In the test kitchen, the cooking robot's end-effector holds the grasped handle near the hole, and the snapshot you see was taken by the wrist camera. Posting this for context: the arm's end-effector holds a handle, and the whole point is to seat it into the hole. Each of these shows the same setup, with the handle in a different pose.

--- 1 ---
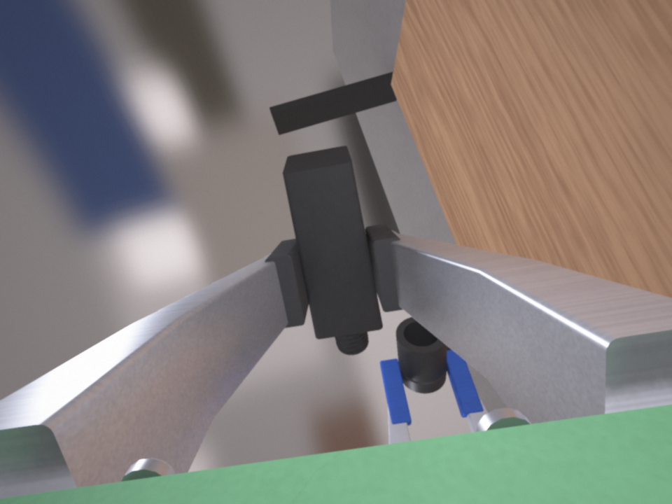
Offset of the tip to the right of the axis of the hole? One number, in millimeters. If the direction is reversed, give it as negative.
-33
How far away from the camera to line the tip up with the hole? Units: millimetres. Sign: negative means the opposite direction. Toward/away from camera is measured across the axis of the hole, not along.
6
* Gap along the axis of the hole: 4 mm

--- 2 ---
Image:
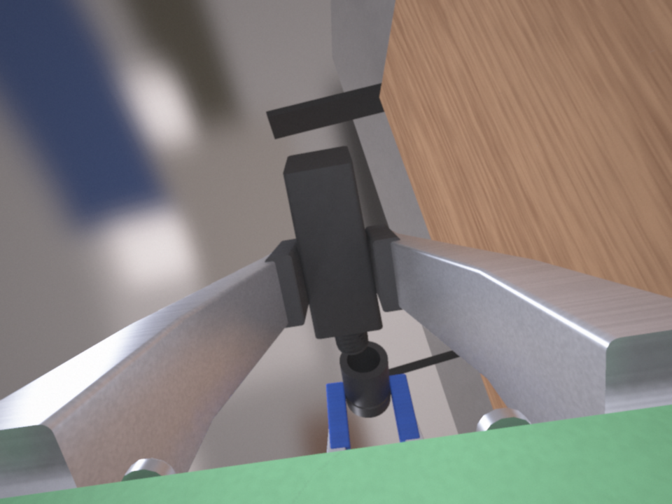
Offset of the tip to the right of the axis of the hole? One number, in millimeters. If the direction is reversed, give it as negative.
-4
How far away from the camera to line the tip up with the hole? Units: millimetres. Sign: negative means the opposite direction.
0
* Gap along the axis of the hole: 12 mm

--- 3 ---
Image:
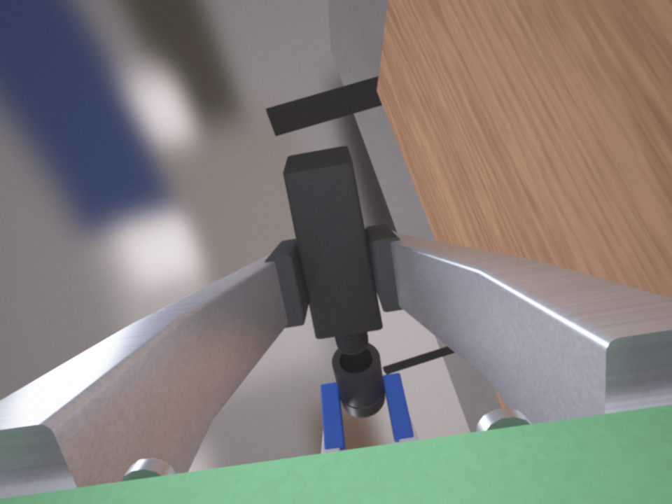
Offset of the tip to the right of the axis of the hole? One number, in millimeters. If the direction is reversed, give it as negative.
0
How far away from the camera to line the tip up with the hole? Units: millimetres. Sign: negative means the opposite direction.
0
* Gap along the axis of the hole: 12 mm

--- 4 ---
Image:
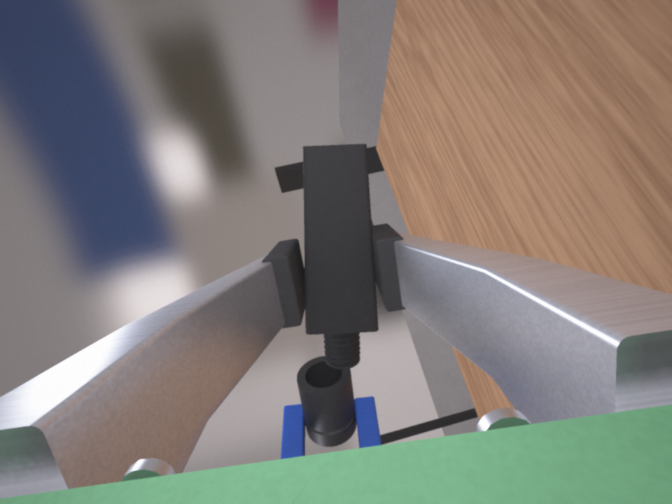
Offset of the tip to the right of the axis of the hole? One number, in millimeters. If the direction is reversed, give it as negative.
9
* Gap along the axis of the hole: 6 mm

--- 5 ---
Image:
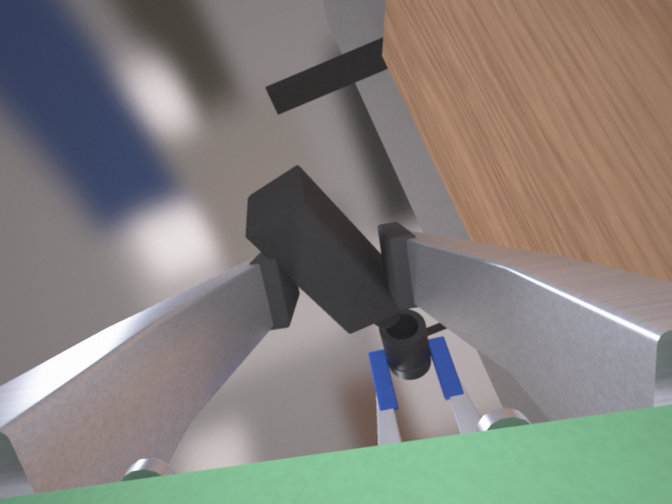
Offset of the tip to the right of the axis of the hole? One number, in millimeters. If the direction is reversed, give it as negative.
-6
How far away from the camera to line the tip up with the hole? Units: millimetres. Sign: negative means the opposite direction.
0
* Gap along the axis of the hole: 11 mm

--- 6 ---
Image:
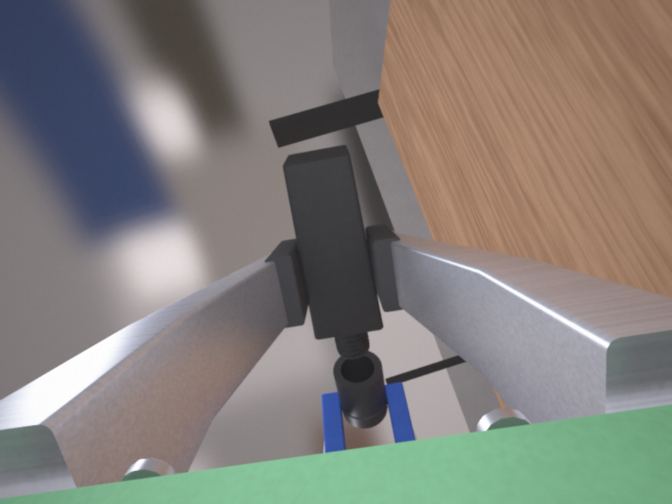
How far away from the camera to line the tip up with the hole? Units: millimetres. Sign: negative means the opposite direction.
0
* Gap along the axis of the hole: 14 mm

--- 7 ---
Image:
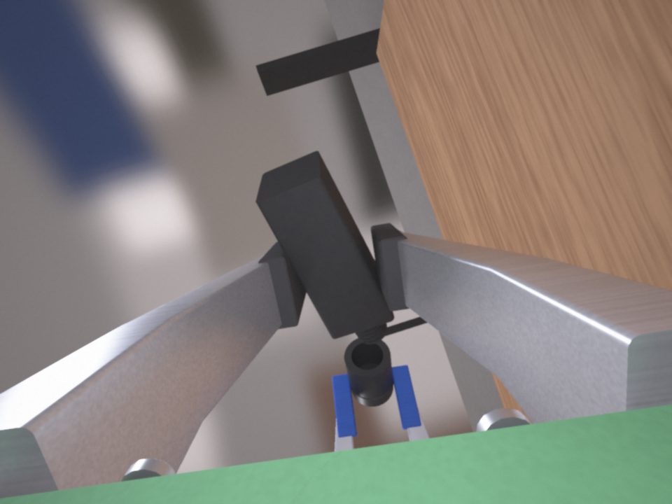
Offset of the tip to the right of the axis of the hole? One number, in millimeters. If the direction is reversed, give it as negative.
4
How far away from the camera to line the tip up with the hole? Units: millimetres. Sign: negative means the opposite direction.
-1
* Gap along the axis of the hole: 18 mm
